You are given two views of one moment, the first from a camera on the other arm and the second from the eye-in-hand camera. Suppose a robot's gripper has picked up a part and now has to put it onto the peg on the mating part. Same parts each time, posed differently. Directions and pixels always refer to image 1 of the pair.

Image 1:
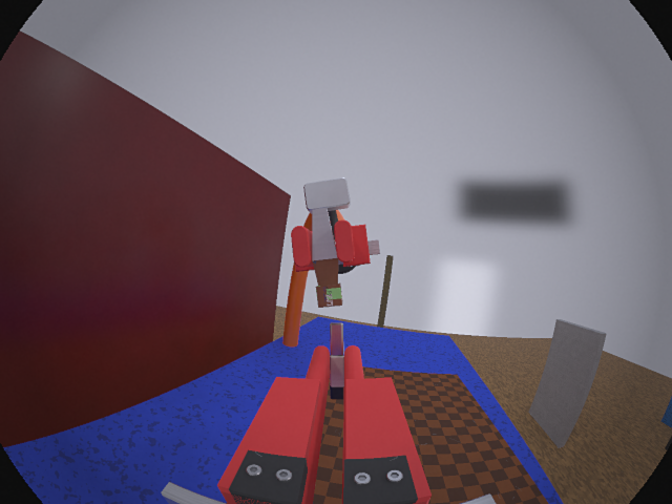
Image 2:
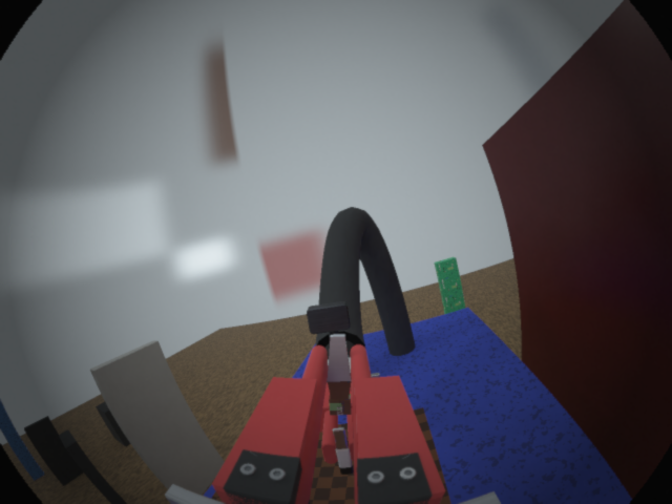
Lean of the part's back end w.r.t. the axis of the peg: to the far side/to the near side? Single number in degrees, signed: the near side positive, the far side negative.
0
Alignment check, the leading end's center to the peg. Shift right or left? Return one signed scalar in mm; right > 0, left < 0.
3.1
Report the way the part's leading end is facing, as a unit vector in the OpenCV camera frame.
[0.11, 0.99, -0.05]

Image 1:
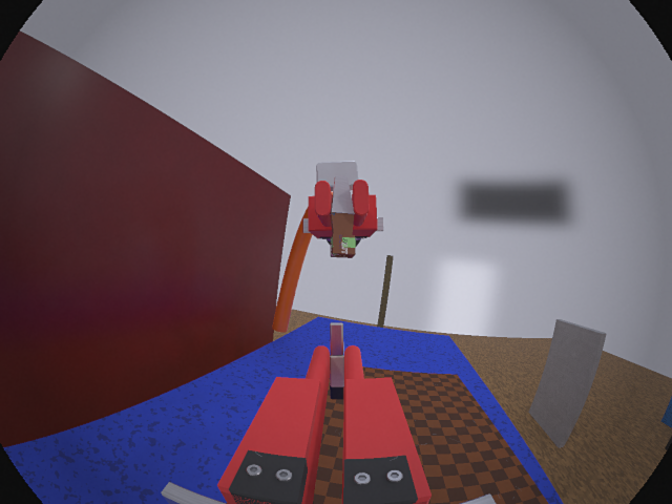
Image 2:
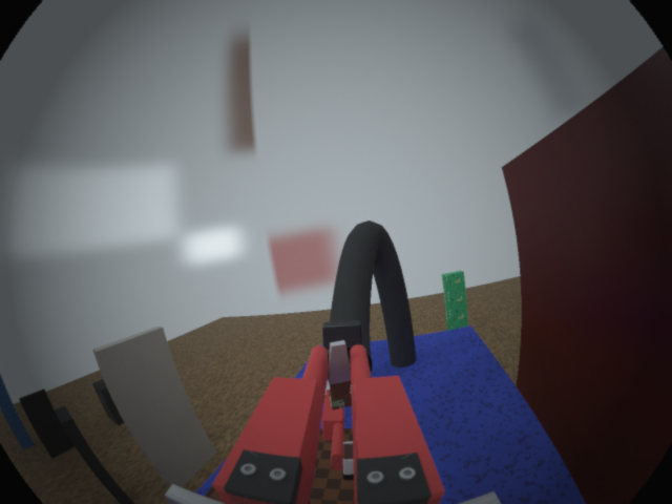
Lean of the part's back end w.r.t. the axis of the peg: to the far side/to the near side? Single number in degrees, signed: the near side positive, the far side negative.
-15
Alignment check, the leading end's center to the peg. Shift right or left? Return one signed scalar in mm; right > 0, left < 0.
-4.7
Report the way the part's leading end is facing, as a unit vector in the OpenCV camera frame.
[0.01, 0.95, -0.30]
